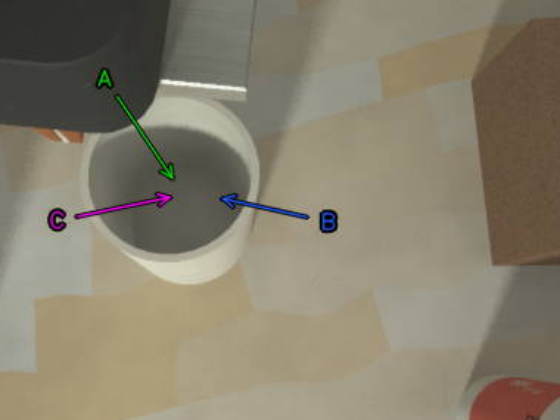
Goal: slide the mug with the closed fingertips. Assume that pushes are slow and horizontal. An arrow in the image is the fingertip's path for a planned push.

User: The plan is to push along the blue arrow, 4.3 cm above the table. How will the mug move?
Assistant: It slides along with almost no turn.
